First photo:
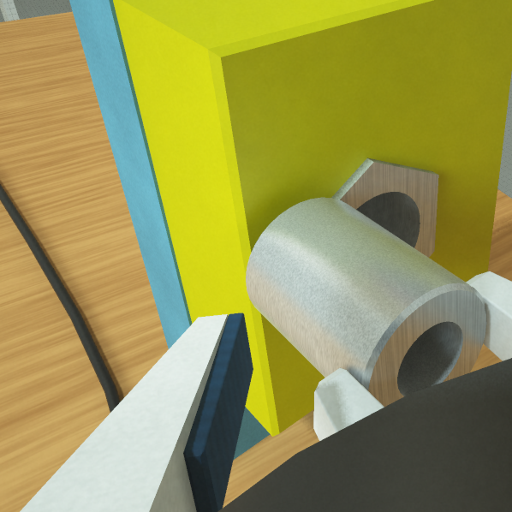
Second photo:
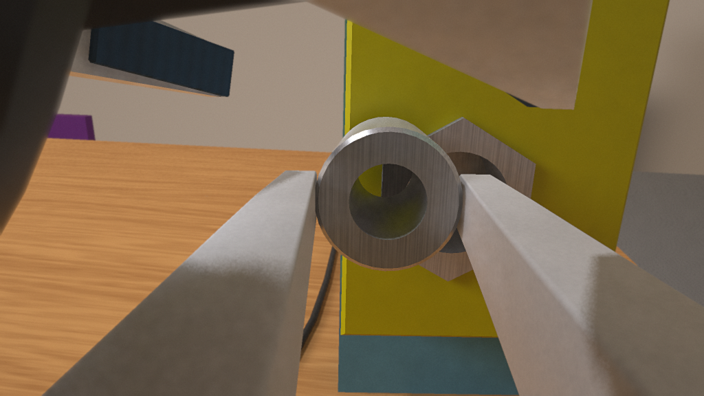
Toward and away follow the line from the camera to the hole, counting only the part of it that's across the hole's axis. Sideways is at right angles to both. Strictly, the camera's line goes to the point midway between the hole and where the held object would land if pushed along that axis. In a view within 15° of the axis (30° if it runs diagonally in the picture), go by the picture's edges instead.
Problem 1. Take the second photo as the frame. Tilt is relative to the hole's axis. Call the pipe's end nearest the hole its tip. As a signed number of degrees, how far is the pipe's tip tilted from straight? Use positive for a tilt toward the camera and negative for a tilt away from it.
-6°
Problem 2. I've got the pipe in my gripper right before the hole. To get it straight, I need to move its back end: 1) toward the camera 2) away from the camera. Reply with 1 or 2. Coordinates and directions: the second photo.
2
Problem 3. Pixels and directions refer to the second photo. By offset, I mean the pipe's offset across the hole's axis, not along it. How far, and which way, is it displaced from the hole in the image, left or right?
15.4 mm left
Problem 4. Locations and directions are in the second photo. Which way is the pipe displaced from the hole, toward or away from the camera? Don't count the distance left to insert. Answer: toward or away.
toward
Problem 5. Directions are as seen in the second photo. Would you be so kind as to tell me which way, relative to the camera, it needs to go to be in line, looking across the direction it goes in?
Away from the camera
